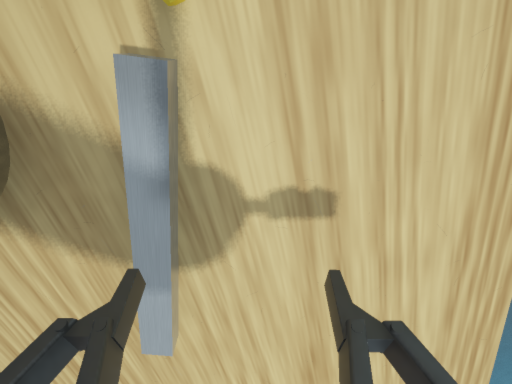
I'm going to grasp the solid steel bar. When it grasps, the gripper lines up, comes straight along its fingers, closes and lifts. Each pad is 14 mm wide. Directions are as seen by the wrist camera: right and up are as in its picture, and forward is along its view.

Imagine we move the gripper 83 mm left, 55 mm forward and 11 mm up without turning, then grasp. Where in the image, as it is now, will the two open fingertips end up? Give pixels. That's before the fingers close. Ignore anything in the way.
[51, 235] and [181, 236]

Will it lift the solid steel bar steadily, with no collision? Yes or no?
Yes
